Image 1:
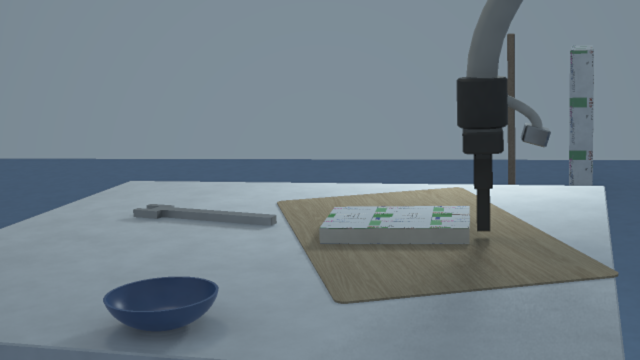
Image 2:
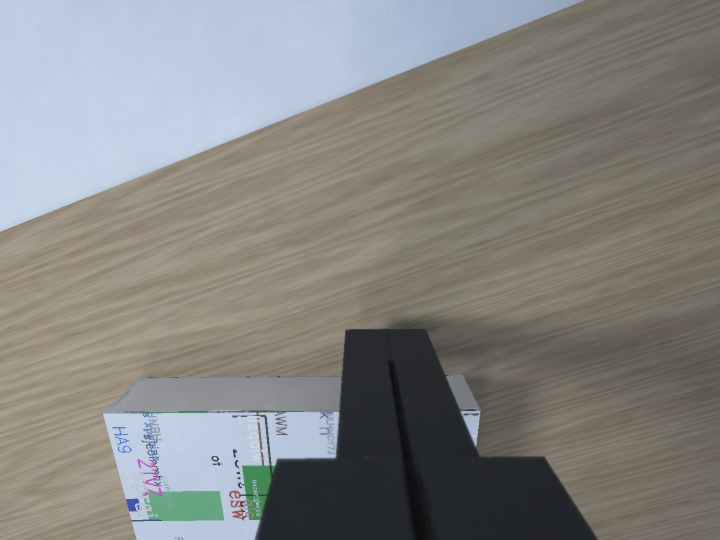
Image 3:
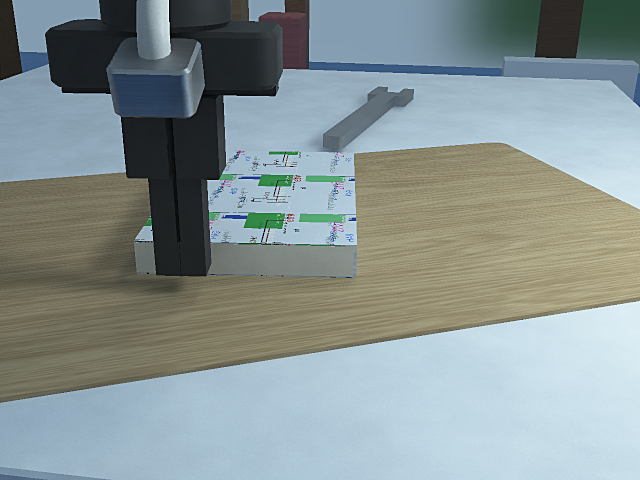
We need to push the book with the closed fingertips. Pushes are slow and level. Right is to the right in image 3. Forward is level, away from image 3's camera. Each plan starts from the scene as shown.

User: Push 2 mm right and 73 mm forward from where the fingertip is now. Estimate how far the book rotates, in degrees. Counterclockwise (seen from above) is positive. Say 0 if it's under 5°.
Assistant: -7

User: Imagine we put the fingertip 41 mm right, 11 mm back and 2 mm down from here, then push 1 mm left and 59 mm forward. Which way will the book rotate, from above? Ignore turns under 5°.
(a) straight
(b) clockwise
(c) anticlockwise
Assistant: a

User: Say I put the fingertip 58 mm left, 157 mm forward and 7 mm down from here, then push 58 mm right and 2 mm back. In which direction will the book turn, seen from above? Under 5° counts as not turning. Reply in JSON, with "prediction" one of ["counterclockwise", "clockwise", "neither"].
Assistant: {"prediction": "clockwise"}

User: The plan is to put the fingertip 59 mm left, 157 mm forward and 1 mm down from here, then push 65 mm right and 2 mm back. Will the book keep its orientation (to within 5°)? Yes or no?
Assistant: No

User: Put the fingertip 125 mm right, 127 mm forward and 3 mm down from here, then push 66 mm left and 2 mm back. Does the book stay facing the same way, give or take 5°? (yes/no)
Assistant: yes

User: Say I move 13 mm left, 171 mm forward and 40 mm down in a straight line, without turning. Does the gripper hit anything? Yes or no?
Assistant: Yes

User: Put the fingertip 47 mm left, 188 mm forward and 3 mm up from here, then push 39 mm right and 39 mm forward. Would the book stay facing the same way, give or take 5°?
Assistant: No.

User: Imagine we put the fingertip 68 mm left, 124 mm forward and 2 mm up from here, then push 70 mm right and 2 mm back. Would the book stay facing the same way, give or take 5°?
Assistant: Yes

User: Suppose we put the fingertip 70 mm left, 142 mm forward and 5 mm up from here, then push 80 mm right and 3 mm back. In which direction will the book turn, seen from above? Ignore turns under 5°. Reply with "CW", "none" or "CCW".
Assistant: CW

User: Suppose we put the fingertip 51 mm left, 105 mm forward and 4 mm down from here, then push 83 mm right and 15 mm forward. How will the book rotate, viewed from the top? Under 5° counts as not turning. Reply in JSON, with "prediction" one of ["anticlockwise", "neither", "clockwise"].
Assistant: {"prediction": "neither"}

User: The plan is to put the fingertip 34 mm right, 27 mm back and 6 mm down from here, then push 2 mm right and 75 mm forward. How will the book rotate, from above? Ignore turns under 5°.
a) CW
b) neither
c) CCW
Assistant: b

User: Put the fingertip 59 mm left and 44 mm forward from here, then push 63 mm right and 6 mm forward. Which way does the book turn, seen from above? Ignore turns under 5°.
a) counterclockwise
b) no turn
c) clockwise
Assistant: a
